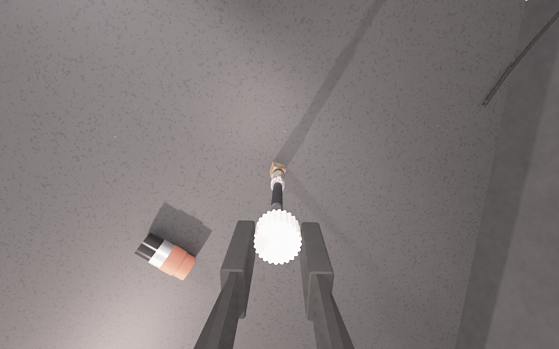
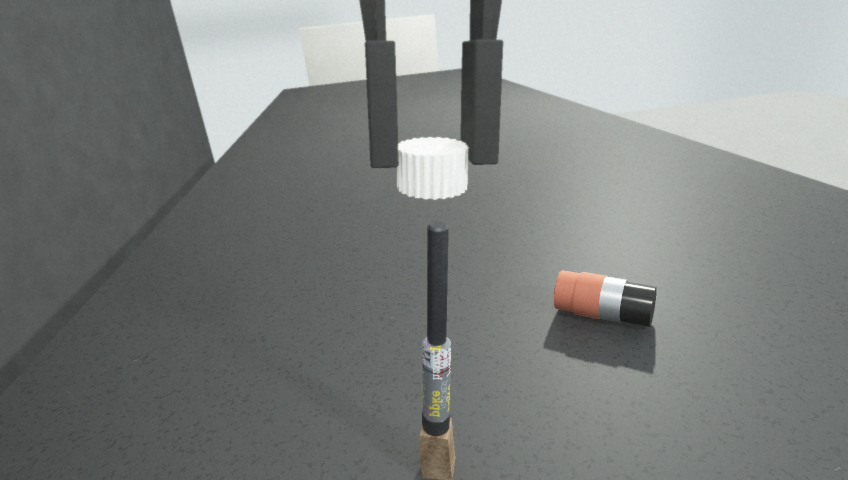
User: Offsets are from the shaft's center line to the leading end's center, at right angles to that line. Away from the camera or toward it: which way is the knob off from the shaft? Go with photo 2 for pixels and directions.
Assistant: away
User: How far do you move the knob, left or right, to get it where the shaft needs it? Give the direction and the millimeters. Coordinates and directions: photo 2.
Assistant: 1.9 mm right
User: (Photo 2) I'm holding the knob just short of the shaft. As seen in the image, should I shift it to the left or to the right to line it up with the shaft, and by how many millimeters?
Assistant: To the right, 1.9 mm
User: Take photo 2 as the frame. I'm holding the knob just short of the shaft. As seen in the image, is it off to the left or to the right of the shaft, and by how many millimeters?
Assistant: To the left, 1.9 mm
